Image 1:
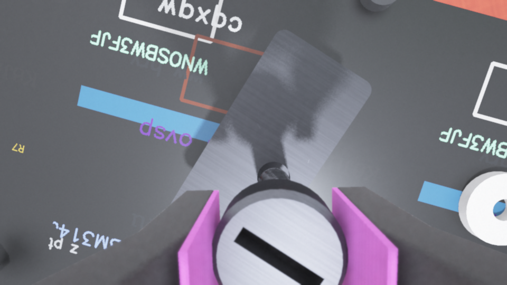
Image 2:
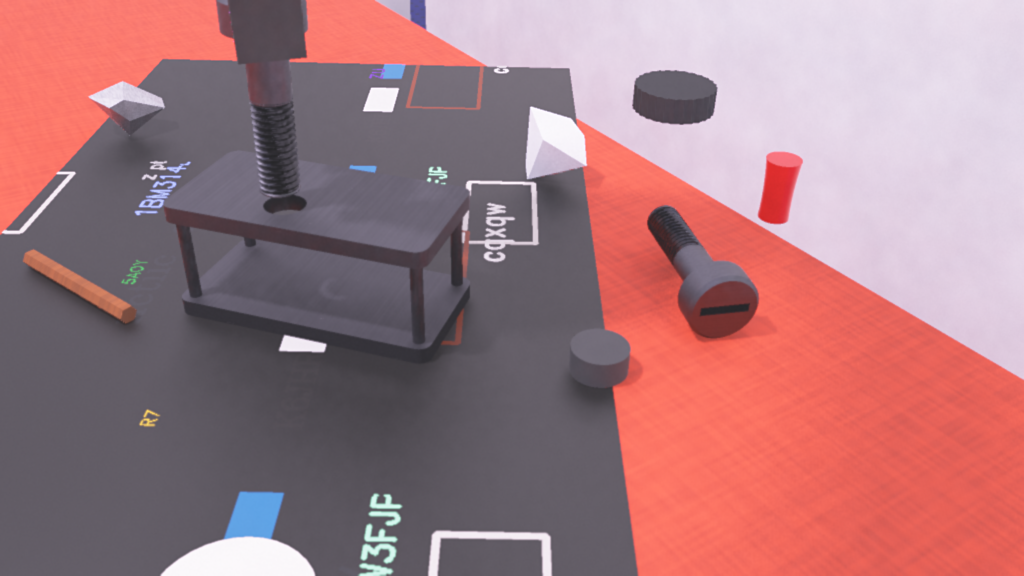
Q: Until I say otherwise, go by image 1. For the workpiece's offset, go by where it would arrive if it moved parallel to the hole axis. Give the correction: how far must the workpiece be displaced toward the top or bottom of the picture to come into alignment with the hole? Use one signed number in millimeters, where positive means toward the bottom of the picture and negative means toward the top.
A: -1 mm
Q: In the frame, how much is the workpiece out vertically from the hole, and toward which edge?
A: 1 mm, toward the bottom edge
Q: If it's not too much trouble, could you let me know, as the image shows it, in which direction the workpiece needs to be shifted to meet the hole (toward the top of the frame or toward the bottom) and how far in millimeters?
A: Toward the top of the frame, 1 mm
